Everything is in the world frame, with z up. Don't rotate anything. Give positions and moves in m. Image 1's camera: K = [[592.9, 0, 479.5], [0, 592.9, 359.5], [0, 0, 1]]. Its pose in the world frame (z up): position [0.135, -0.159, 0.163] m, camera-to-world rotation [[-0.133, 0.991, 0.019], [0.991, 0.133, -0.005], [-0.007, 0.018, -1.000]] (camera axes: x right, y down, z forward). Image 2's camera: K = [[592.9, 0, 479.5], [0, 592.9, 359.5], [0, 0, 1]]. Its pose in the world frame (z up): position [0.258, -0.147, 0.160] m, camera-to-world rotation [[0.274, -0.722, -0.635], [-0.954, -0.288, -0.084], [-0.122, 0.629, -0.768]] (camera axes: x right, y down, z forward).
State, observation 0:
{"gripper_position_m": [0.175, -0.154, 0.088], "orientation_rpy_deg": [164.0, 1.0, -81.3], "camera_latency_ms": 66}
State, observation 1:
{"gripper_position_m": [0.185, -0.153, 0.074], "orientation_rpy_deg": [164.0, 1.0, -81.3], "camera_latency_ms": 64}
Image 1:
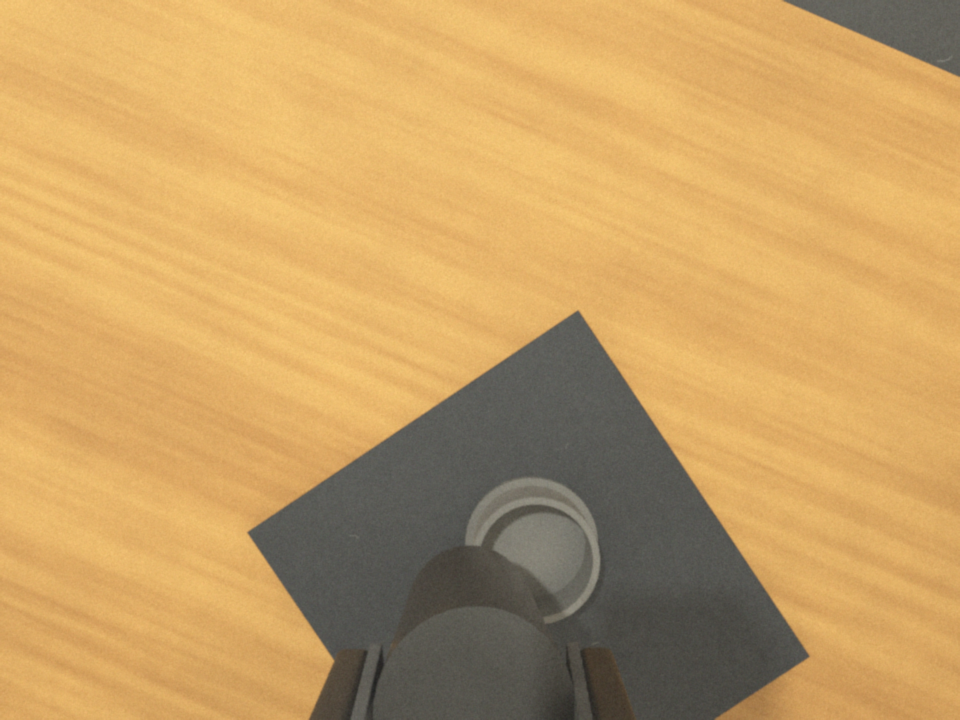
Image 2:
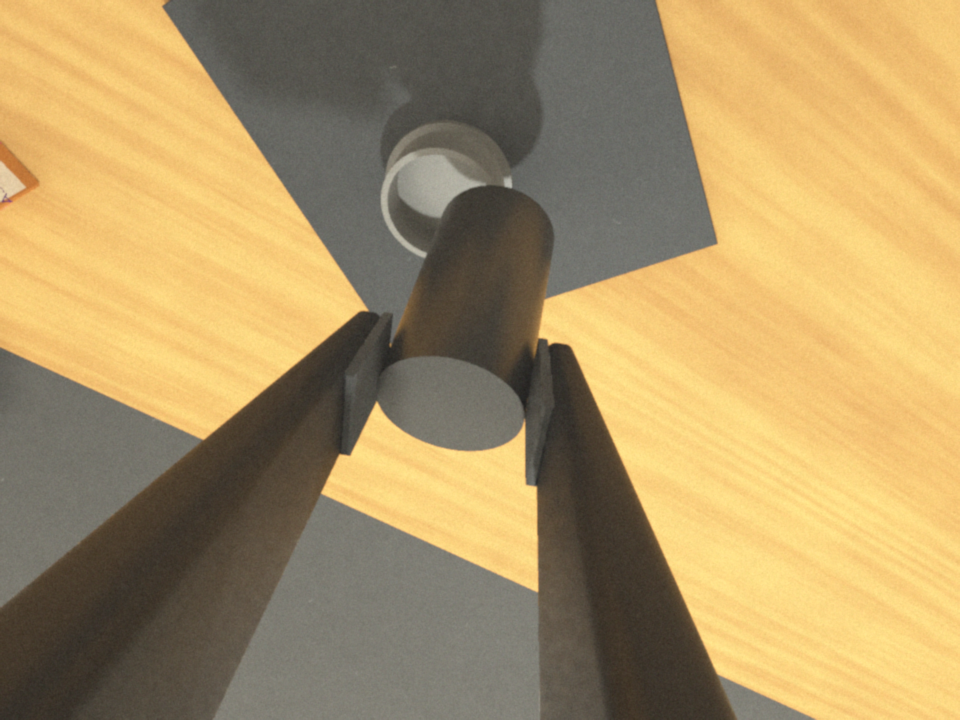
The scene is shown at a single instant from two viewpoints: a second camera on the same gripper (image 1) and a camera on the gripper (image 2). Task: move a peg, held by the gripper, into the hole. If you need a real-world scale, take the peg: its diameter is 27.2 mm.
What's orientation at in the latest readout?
[164.0, 1.0, -81.3]
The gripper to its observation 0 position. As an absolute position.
[0.175, -0.154, 0.088]
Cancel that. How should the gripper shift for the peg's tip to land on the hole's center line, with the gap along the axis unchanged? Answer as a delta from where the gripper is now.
[-0.006, 0.015, 0.000]
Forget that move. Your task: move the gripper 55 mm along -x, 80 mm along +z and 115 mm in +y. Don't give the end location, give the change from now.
[-0.055, 0.115, 0.080]
